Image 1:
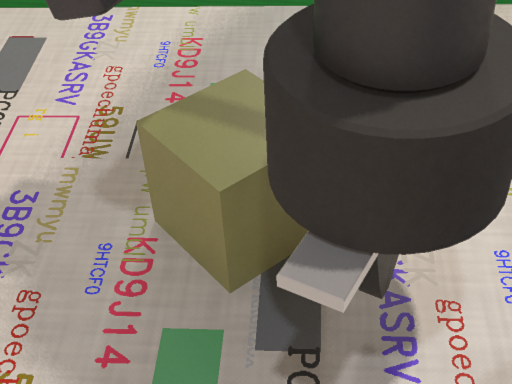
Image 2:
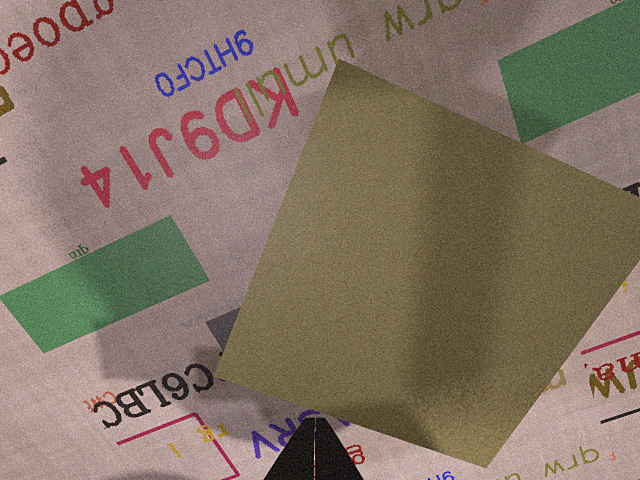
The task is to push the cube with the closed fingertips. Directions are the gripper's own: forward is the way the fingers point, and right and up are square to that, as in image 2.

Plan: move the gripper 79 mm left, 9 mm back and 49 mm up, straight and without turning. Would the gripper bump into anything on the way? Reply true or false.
false
